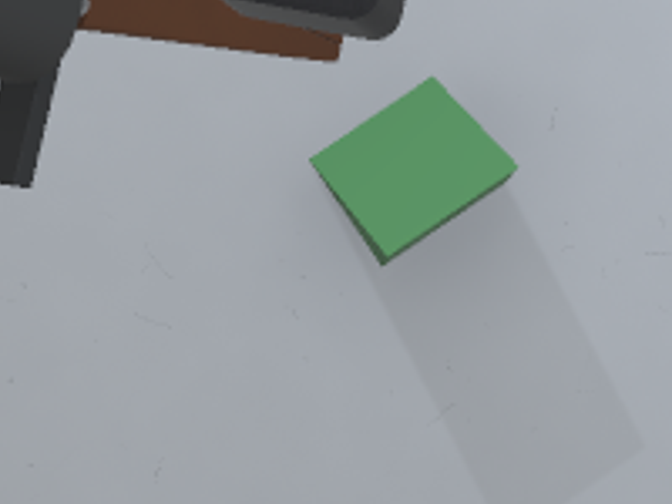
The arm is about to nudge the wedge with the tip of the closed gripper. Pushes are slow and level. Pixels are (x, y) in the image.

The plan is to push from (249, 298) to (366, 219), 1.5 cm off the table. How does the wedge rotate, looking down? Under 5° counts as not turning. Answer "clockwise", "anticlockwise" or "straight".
straight
